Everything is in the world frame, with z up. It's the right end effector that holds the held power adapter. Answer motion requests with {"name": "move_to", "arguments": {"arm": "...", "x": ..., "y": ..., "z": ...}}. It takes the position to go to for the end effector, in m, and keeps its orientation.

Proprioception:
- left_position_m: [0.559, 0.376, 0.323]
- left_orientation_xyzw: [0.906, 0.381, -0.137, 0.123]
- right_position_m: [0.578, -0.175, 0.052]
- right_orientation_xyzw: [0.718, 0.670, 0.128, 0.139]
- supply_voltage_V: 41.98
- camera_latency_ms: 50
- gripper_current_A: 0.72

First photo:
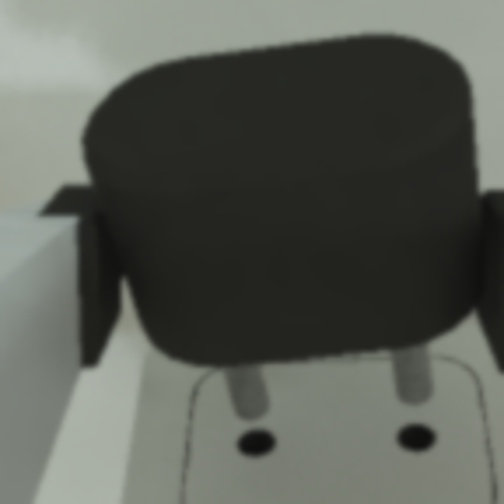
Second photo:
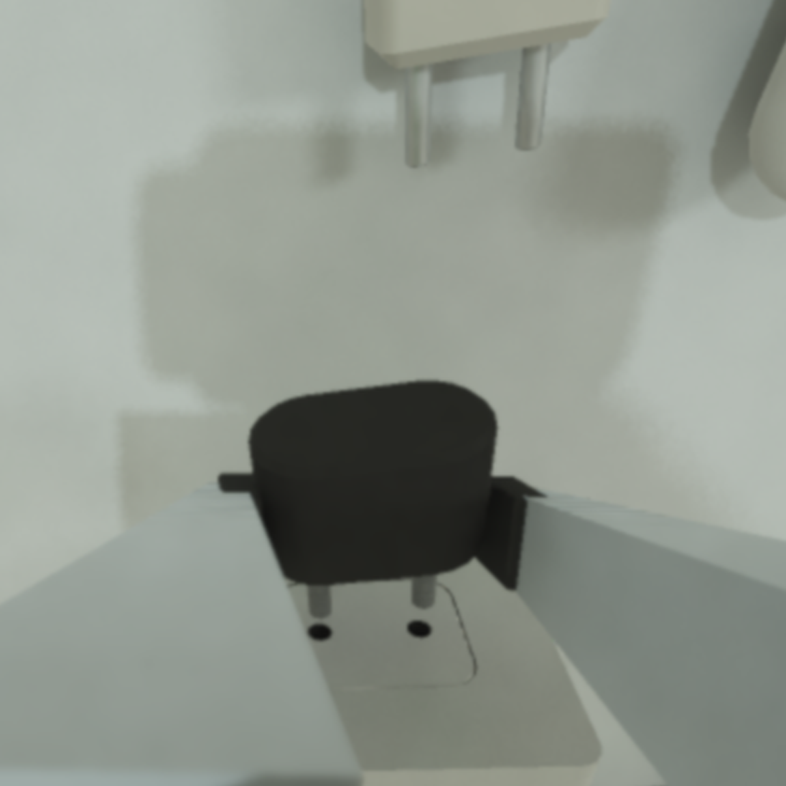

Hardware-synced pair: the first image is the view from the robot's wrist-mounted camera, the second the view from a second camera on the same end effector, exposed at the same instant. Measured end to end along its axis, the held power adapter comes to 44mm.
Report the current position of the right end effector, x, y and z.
[0.578, -0.175, 0.052]
